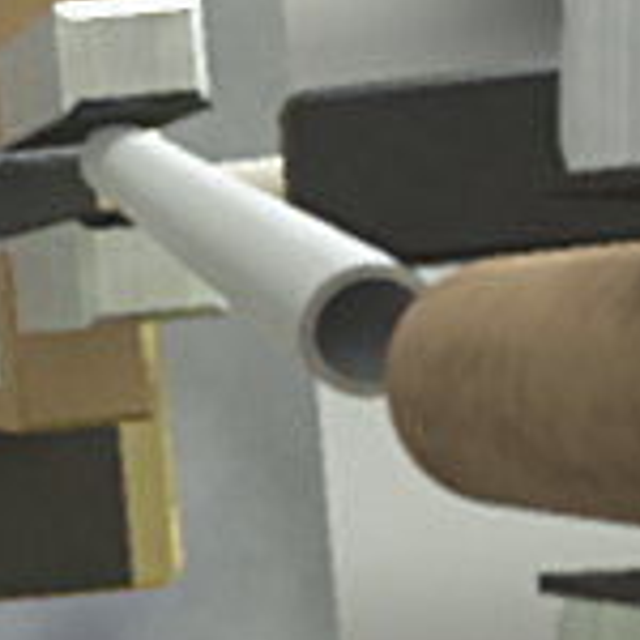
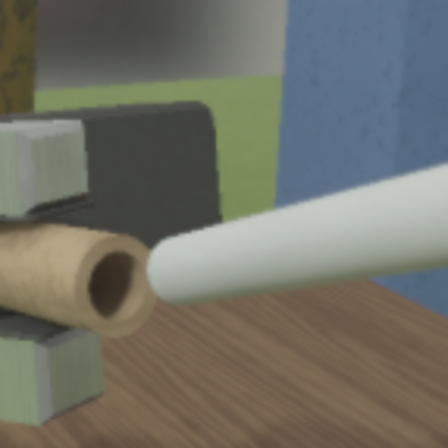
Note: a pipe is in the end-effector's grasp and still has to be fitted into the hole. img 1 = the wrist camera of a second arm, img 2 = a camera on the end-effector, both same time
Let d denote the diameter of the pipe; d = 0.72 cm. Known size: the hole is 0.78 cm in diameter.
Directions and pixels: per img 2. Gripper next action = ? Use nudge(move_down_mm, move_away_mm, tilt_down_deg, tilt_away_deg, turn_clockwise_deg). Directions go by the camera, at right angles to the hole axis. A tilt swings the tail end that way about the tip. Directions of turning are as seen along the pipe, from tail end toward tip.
nudge(2.9, -0.5, 9, 13, 0)
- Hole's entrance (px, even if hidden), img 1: [507, 383]
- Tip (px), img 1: [371, 330]
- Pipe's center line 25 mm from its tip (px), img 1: [260, 256]
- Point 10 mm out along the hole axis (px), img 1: [400, 381]
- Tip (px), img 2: [178, 271]
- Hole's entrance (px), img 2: [117, 285]
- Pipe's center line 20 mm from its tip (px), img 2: [268, 252]
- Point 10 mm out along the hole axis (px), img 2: [169, 297]
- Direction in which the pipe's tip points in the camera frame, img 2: [-0.30, 0.22, 0.93]
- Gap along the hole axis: 10.2 mm
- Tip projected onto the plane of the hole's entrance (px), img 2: [126, 261]
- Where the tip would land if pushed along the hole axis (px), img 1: [477, 326]
